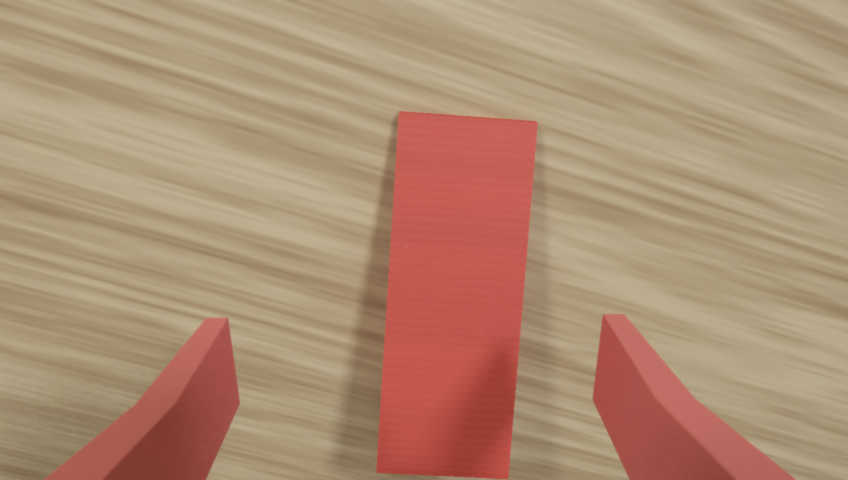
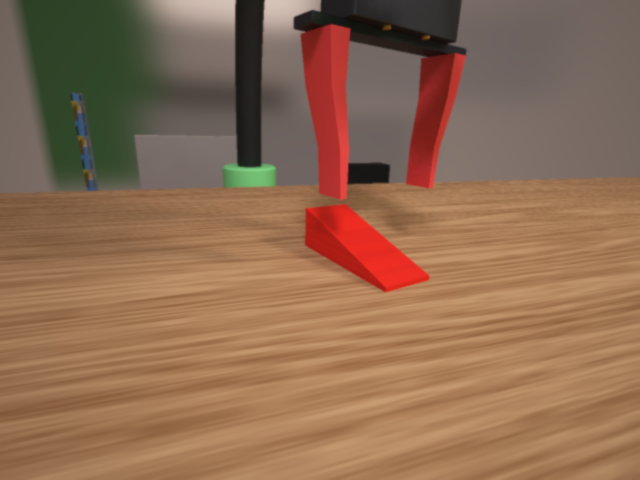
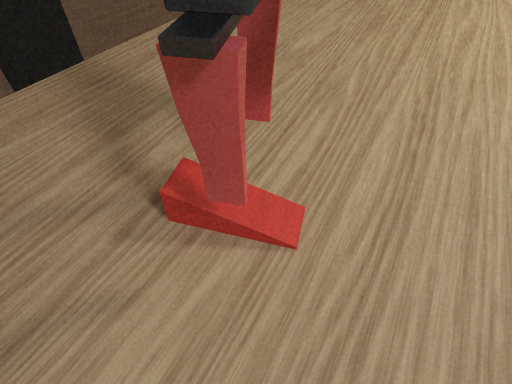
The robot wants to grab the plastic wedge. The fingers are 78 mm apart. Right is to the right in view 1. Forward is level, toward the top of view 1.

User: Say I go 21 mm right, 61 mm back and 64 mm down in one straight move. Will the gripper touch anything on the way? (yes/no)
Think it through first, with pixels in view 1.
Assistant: Path of the gripper's tip: (416, 360) to (474, 406)
Height above the table: 50 mm to -13 mm
After 73 mm, a finger hits the table at (603, 372).
Answer: yes
